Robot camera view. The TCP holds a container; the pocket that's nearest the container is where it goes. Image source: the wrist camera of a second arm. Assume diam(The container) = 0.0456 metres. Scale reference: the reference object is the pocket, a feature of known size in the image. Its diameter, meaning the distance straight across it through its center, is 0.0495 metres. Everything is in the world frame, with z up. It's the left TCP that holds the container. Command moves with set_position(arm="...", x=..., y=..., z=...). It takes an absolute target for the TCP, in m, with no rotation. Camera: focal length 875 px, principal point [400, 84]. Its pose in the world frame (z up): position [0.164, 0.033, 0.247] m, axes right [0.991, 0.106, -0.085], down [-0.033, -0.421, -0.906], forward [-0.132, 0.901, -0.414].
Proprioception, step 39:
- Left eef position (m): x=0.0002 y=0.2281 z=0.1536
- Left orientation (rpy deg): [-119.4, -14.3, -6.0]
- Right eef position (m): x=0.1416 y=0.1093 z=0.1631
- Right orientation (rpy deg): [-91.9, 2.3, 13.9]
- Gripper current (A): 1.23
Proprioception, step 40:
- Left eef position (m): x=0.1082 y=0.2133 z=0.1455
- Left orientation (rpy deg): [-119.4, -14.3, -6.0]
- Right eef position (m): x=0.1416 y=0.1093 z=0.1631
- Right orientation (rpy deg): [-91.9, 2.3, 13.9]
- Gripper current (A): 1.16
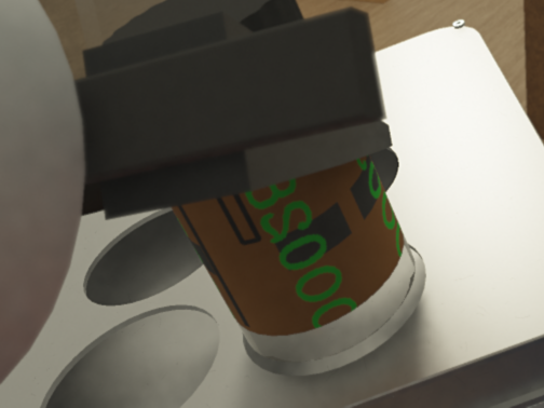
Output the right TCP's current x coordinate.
0.1416 m
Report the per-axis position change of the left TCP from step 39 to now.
x=0.1080 y=-0.0148 z=-0.0081
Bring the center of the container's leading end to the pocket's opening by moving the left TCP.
set_position(arm="left", x=0.1081, y=0.2148, z=0.1438)
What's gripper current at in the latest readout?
1.16 A
